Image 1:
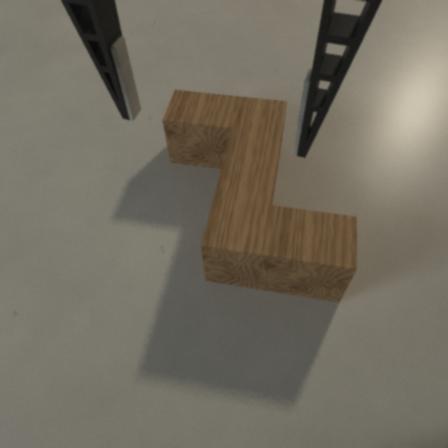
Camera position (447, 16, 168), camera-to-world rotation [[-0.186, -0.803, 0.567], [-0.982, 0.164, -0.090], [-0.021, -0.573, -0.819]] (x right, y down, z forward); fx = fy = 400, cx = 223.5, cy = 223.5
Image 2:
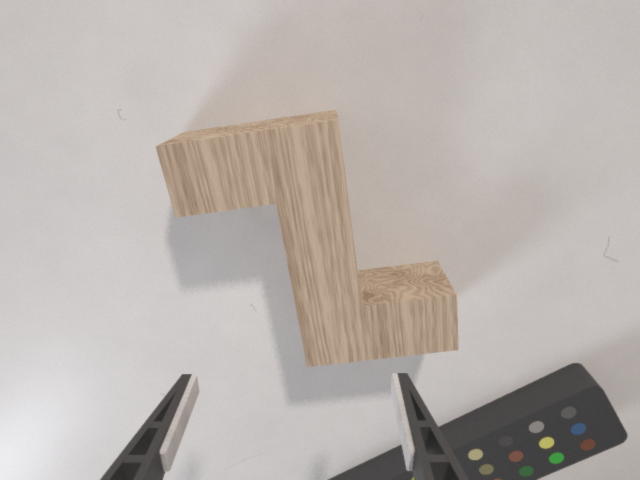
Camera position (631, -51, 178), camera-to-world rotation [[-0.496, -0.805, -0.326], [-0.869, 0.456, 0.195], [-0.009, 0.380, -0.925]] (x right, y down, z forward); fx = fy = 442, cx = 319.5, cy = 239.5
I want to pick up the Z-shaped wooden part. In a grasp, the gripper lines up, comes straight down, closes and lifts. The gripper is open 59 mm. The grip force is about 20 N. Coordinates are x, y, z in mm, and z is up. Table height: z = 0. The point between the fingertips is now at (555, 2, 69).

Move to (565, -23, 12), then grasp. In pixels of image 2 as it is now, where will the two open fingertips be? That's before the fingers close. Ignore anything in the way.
(271, 245) and (415, 244)

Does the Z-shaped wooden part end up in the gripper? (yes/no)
yes

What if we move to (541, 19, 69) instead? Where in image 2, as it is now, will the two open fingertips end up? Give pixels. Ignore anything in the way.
(181, 434) and (362, 434)
